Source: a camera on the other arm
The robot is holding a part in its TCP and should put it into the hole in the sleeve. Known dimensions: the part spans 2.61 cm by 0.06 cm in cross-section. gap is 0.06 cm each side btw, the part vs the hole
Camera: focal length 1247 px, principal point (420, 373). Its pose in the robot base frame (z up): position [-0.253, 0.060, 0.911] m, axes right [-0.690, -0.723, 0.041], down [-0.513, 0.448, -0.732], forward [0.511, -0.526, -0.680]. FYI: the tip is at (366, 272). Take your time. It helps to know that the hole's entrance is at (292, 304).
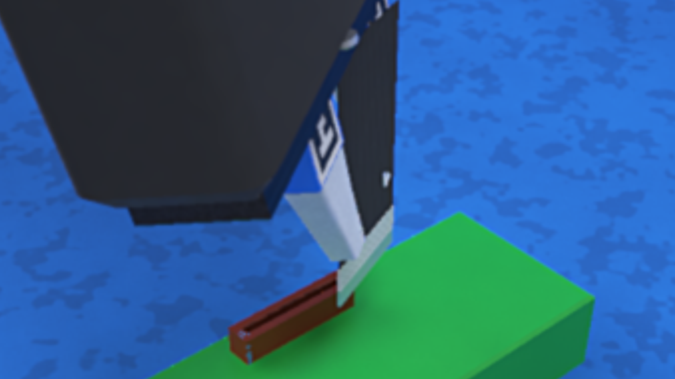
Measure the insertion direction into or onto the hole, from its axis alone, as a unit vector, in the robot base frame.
[0.00, 0.00, -1.00]

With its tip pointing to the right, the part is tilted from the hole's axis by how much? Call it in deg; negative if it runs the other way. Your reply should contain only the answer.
0

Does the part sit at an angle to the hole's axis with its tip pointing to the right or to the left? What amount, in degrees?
0 deg

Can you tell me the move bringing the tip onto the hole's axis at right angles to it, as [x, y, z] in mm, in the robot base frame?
[13.3, 10.3, 0.0]

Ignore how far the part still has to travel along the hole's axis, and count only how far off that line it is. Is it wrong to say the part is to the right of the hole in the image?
No

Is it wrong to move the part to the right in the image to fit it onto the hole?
Yes

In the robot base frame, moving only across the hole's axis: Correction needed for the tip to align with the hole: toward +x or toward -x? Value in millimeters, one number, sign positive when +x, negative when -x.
13.3

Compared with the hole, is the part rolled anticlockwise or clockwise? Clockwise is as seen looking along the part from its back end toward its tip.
Anticlockwise

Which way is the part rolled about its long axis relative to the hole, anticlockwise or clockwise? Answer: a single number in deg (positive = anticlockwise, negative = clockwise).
22

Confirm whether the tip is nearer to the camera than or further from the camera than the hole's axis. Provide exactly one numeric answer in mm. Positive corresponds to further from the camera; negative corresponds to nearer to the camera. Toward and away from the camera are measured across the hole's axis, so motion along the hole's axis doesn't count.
-3.5

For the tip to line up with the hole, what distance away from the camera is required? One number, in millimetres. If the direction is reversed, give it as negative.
3.5

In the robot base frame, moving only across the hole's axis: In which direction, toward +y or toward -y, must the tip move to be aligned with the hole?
+y

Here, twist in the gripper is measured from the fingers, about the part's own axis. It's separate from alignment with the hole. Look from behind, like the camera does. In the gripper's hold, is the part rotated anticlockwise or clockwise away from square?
It's rotated clockwise by 13 degrees.

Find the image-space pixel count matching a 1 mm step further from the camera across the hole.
2.8

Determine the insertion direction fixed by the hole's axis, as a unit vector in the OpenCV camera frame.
[-0.04, 0.73, 0.68]

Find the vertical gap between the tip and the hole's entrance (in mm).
11.9 mm

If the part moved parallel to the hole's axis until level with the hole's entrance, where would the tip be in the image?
(365, 314)

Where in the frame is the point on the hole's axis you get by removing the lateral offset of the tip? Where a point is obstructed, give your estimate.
(291, 263)

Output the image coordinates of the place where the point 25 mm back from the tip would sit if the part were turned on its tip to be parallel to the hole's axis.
(367, 178)
